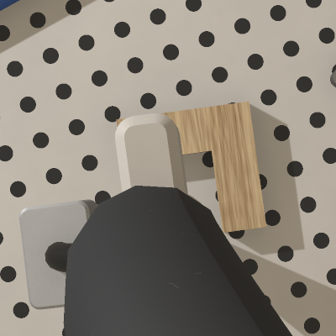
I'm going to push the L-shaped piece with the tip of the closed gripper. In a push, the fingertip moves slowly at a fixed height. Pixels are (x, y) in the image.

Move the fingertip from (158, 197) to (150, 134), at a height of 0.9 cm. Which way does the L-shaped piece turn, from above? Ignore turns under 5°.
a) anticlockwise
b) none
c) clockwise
c
